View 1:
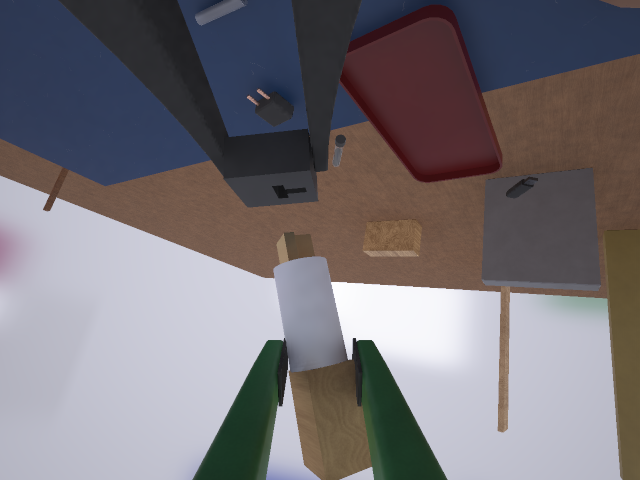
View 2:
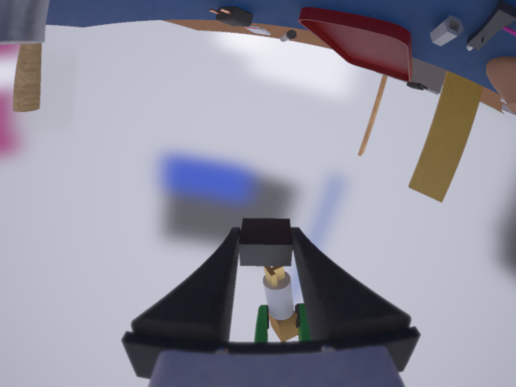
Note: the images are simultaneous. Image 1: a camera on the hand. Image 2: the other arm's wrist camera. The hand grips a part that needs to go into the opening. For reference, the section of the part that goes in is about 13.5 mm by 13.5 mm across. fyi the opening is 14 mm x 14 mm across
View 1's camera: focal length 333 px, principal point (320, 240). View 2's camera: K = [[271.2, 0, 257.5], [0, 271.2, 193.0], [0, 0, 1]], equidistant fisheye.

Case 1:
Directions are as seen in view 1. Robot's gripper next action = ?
Tilt the part's back end 8 degrees left, pivoting on its tip. Turn it 26 degrees counterclockwise, as seen from its back end. Move the part 1 mm left and 3 mm to the near side. Then push it straight in.
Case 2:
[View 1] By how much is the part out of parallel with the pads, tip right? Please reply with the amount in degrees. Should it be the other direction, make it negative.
-12
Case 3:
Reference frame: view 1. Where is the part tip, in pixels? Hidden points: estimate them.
(294, 236)
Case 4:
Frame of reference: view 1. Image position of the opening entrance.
(290, 191)
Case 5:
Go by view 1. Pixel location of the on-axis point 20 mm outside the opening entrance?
(292, 233)
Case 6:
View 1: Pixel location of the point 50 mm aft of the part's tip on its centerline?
(317, 354)
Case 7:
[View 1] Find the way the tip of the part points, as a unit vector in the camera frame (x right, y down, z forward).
[-0.20, -0.94, 0.28]
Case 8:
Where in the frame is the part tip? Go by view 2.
(274, 268)
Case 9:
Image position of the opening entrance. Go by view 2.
(274, 250)
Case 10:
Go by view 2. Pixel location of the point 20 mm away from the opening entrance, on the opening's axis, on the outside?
(274, 269)
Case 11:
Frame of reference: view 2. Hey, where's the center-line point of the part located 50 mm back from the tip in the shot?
(280, 307)
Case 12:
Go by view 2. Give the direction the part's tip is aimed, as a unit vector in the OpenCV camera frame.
[-0.15, -0.88, -0.44]
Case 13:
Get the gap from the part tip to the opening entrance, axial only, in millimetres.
21 mm
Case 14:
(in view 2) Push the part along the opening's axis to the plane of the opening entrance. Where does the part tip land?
(275, 248)
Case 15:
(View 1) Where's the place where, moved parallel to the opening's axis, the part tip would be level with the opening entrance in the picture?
(292, 193)
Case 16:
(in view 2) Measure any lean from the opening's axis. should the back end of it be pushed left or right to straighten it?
left
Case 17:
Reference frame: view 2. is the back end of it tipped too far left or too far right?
right
